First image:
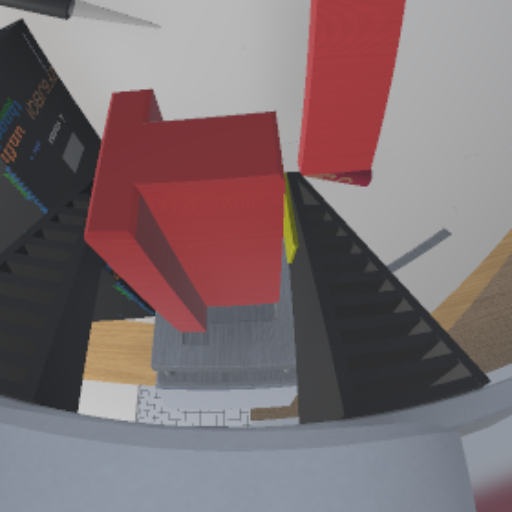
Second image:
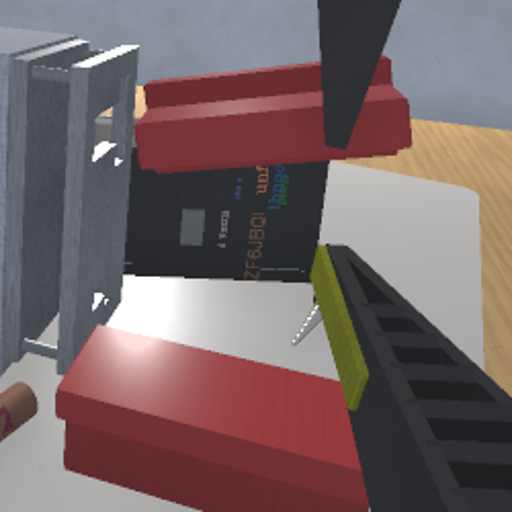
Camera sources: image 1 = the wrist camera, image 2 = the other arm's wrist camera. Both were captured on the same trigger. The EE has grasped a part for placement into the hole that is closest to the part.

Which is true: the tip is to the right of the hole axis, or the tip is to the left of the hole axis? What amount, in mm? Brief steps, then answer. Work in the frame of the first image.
Tip at (229, 285), hole at (230, 302)
Gap along the axis ≈ 14.9 mm
Pushed straight in, it lands at (228, 301)
Its miss has a component of 1.8 px to the left
Scale that way ≈ 2.23 px/mm
Offset = 1.8 / 2.23 = 0.8 mm
Answer: 0.8 mm left
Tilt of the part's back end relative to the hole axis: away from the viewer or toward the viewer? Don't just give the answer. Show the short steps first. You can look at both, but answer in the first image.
If it were straight, the part would be seen about 29° from end-on
It's seen about 17° from end-on
Its back end leans 29 - 17 = 12° toward the viewer, so its tip points away from the viewer
Answer: toward
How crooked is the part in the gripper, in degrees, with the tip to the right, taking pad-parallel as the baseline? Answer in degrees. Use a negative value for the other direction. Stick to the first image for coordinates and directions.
10
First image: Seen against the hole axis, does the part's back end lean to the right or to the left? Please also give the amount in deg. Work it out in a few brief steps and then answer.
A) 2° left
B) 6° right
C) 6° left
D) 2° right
Tip at (229, 285)
50 mm back along its center line: (214, 242)
If it were straight, that would be at (230, 213)
The difference has a component of 14.6 px to the left
At about 3.07 px/mm, that's 14.6 / 3.07 = 4.8 mm
Its back end leans asin(4.8 / 50) = 6° that way, so its tip points to the right
Answer: C
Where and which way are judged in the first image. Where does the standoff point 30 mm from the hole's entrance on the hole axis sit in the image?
(231, 269)
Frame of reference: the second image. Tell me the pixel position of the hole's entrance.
(111, 128)
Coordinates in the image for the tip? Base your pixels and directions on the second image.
(144, 134)
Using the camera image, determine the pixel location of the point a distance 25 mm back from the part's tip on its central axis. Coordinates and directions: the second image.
(202, 129)
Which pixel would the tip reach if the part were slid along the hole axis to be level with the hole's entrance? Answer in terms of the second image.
(112, 129)
